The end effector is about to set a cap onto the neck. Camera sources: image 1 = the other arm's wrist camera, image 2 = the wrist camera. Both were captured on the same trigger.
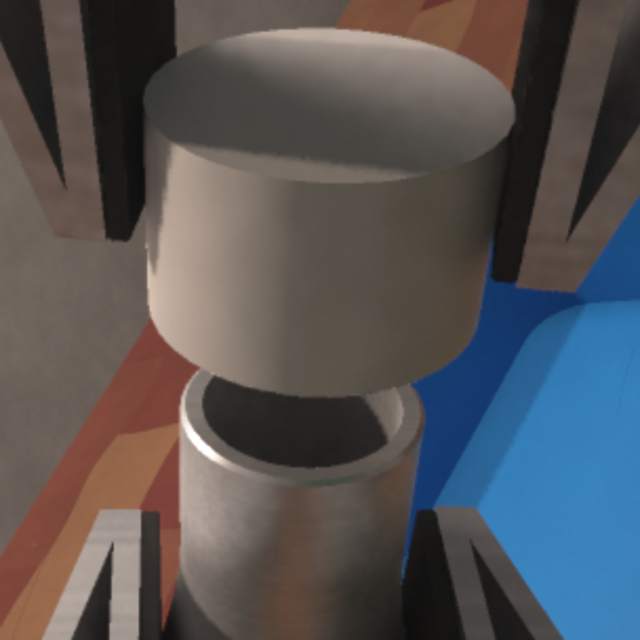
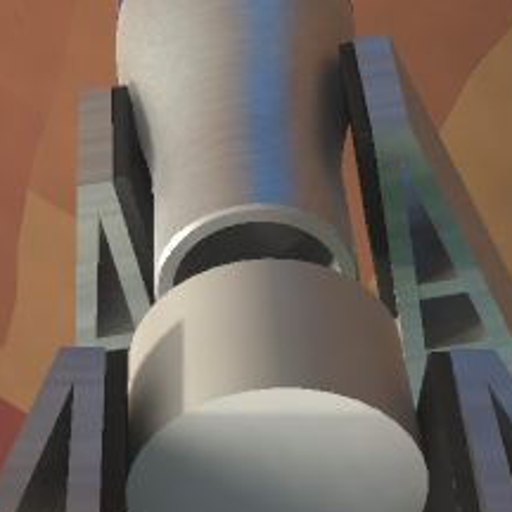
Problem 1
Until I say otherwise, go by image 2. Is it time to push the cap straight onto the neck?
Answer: Yes. It's lined up and straight, so slide it straight on.
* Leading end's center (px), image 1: (312, 302)
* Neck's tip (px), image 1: (302, 404)
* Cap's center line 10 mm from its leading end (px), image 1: (322, 167)
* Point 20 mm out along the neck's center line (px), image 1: (321, 149)
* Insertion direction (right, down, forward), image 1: [0.00, 0.76, 0.65]
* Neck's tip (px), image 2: (256, 288)
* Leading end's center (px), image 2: (264, 361)
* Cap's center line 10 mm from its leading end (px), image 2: (272, 450)
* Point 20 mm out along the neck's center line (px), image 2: (271, 456)
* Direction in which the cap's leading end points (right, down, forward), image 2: [0.00, -0.64, 0.77]
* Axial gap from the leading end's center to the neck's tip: 9 mm
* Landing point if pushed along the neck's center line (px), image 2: (258, 291)
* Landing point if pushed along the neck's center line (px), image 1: (303, 407)
